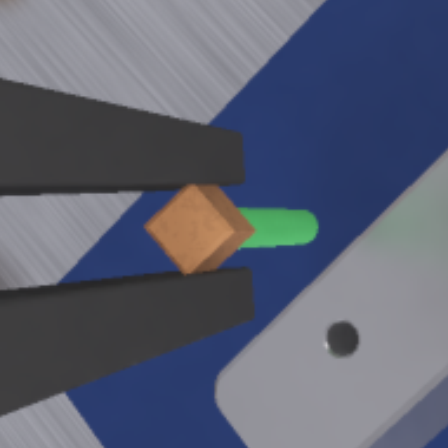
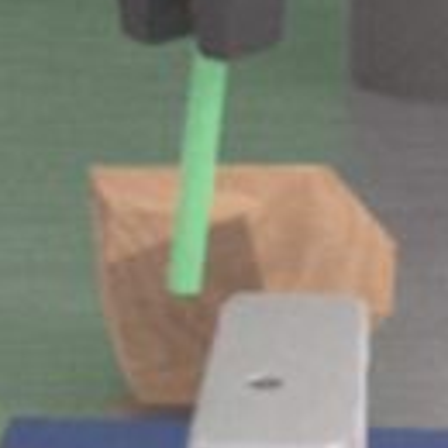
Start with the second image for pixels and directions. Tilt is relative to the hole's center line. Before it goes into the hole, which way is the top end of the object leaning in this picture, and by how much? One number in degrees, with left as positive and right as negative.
-8°
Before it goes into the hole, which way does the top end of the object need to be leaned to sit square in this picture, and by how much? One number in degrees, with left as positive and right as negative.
8°
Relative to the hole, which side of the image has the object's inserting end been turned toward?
Left
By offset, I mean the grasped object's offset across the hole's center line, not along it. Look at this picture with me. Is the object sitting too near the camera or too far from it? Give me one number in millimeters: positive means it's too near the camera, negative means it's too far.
-10 mm
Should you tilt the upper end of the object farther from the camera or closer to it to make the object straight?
closer
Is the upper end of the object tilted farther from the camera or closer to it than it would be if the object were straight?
farther
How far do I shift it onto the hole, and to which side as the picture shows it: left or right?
11 mm to the right
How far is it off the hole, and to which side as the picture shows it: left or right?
11 mm to the left
